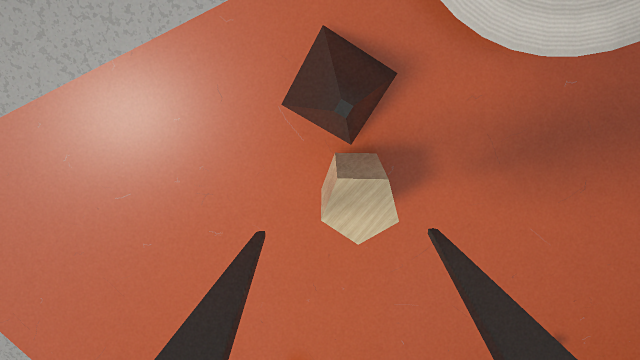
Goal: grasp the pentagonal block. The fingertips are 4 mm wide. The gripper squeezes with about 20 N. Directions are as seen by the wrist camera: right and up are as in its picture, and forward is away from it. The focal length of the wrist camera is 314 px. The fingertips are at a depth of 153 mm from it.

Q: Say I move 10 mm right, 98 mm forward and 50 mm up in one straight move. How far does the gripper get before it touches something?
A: About 57 mm
